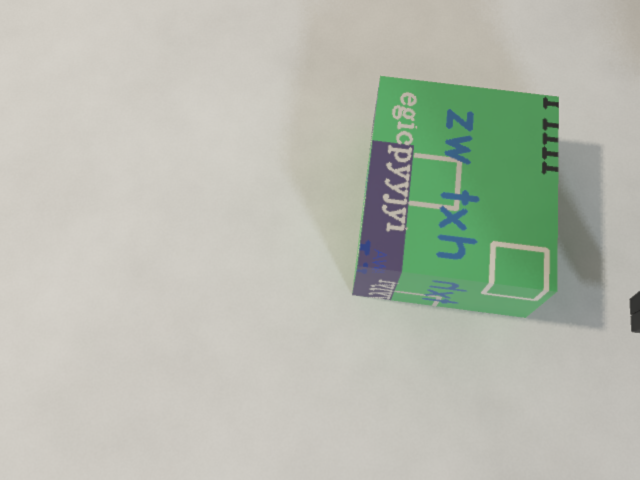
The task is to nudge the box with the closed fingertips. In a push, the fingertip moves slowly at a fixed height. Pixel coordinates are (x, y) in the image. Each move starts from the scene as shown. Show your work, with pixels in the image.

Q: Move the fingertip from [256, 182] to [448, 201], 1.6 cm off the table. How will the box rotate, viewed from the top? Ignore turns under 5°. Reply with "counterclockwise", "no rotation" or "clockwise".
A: Center of mass: [453, 197]
The line of the push goes through the center of mass.
That leaves almost no lever to turn it.
Answer: no rotation

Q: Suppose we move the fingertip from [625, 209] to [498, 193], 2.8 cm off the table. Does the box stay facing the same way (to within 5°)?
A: Center of mass: [453, 197]
The line of the push goes through the center of mass.
That leaves almost no lever to turn it.
Answer: Yes.

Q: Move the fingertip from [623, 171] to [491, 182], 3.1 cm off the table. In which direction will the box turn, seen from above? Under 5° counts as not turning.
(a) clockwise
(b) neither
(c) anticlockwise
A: Center of mass: [453, 197]
The line of the push goes through the center of mass.
That leaves almost no lever to turn it.
Answer: b
